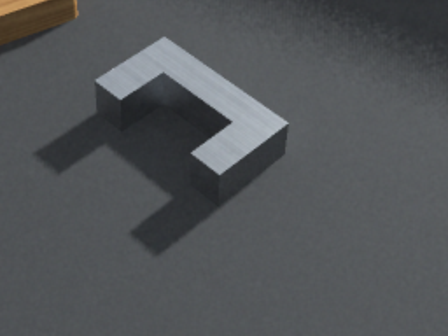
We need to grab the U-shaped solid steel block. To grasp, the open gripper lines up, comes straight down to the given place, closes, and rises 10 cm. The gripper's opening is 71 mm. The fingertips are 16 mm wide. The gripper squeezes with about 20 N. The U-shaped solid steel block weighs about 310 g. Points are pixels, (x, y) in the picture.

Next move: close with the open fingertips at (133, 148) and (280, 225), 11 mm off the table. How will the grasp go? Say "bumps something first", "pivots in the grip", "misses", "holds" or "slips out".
holds
